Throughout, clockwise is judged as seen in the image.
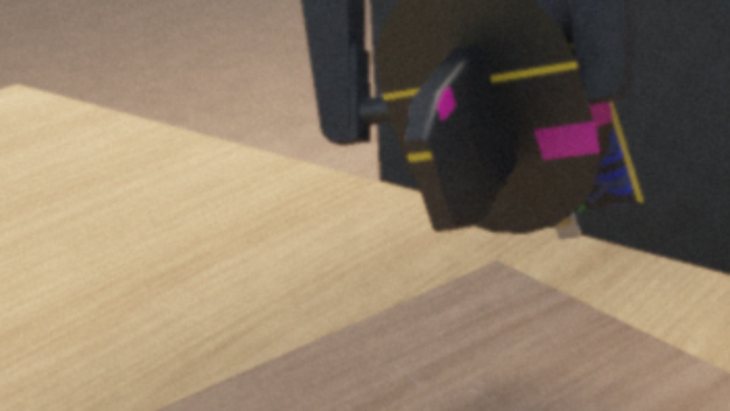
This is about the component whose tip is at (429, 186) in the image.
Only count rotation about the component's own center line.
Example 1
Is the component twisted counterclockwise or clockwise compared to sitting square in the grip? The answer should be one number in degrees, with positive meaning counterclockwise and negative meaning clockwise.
-1.0
